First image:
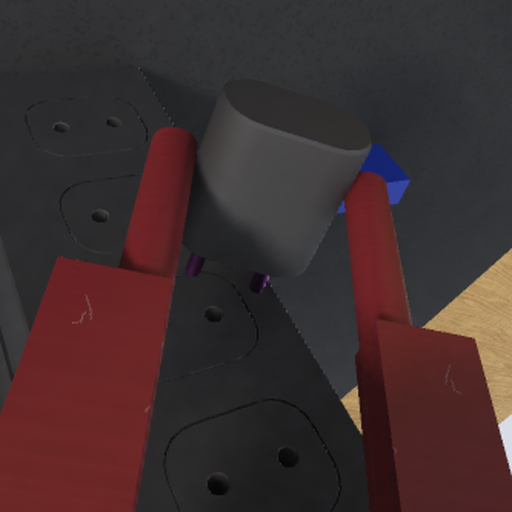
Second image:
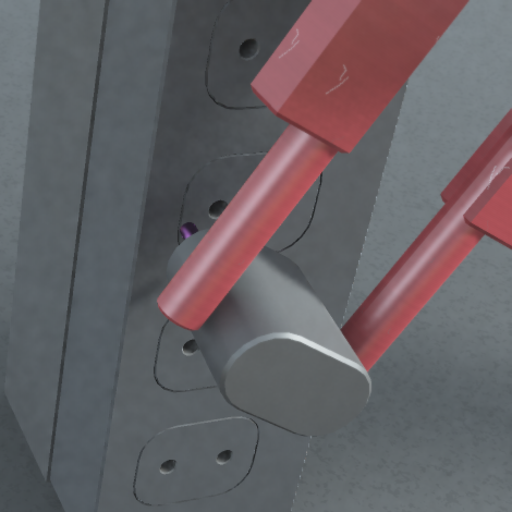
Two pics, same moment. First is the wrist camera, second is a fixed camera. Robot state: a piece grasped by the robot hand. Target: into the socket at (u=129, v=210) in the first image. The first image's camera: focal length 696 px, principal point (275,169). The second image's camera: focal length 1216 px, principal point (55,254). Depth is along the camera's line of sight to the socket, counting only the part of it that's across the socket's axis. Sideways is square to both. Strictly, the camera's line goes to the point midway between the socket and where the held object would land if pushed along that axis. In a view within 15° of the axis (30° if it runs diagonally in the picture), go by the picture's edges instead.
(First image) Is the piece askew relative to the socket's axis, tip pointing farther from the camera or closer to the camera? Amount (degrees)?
4° closer
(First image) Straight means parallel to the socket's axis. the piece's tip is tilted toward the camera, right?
yes
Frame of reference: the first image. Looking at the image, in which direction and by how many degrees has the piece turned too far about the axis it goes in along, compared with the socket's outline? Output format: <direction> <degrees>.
clockwise 29
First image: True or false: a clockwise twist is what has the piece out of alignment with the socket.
True
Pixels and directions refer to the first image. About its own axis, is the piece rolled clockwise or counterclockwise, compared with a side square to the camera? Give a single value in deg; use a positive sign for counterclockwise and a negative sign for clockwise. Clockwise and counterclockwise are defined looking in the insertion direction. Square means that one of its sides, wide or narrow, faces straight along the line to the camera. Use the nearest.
14
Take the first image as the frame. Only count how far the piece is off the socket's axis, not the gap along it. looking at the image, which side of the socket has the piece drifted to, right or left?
right
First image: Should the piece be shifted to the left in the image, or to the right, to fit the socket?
It should be shifted to the left.
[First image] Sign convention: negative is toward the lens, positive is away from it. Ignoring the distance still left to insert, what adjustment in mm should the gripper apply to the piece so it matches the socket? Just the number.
27.9
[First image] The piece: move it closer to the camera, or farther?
Farther
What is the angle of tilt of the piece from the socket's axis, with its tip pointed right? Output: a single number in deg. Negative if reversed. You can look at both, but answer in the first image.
-6
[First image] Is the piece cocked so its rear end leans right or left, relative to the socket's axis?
Right
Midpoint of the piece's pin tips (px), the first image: (223,280)
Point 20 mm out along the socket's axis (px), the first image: (137,163)
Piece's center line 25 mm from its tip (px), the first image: (252,216)
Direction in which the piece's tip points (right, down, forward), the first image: [-0.35, 0.77, 0.54]
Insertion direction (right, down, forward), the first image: [-0.25, 0.75, 0.61]
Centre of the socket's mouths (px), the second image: (221,343)
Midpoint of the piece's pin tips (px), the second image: (215,242)
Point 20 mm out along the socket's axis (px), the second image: (253,386)
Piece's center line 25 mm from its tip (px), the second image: (247,298)
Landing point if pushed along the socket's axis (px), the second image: (202,226)
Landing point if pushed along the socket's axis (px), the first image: (218,298)
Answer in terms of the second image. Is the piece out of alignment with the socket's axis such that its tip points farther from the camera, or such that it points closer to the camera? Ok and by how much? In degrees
4° farther
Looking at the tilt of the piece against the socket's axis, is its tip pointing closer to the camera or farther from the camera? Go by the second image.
Farther
